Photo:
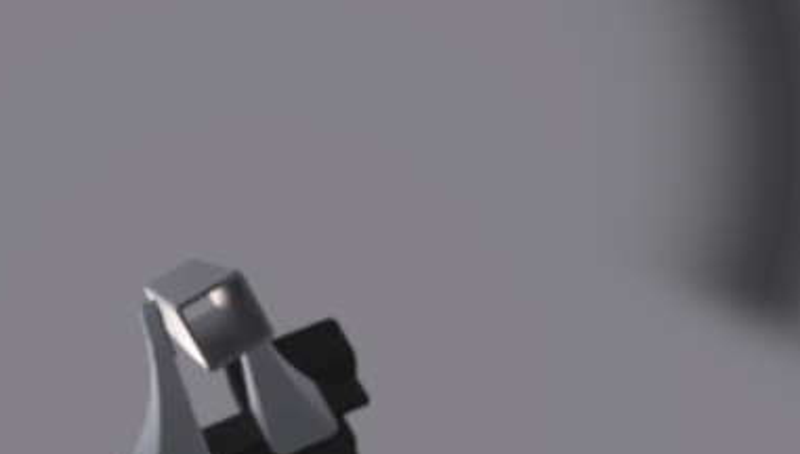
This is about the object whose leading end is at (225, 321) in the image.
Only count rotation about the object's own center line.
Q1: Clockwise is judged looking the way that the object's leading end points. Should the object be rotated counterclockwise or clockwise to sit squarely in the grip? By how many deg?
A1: 8 deg counterclockwise
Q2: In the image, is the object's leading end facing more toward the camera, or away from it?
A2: toward
